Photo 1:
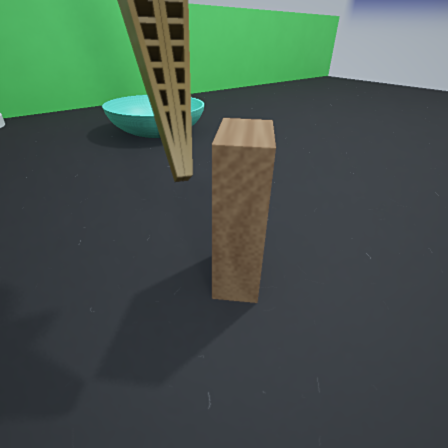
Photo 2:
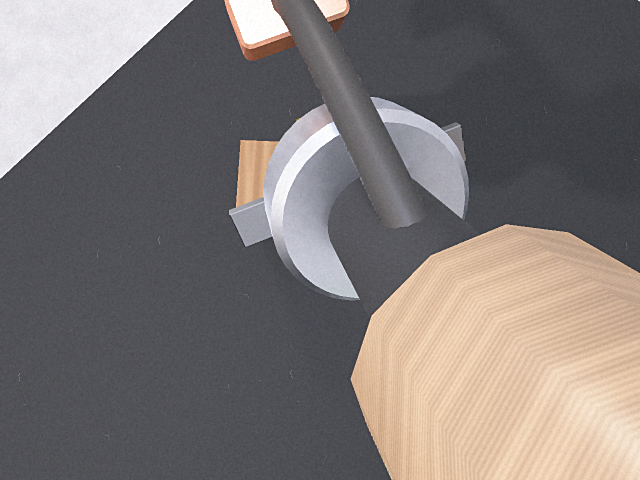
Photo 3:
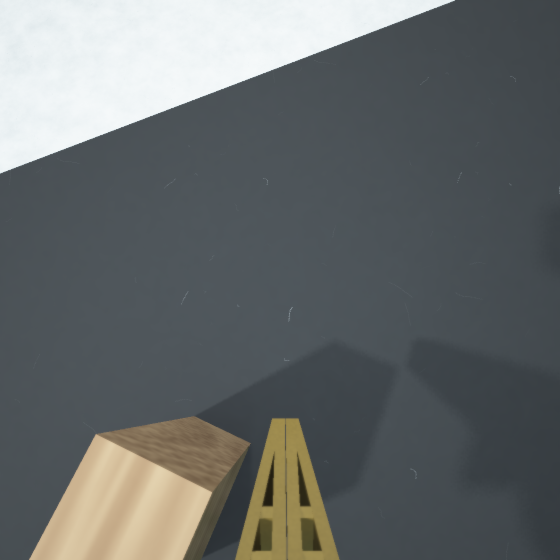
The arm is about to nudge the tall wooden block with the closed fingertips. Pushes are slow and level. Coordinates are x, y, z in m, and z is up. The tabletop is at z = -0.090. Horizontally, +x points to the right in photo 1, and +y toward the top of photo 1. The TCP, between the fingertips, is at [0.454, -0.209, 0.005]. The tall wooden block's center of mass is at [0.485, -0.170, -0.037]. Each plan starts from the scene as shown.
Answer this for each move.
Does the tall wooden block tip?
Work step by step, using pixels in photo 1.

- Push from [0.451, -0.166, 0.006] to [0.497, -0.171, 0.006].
Center of mass: [241, 213]
Path: [185, 145] to [265, 150]
The push is 0.096 m up, and the edge of the base is 0.015 m past the center of mass.
Tipping takes table friction over about 0.2, and most tables have more.
Answer: Yes.

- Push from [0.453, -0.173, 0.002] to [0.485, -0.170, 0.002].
Center of mass: [241, 213]
Path: [188, 157] to [243, 156]
The push is 0.092 m up, and the edge of the base is 0.016 m past the center of mass.
Tipping takes table friction over about 0.2, and most tables have more.
Answer: Yes.
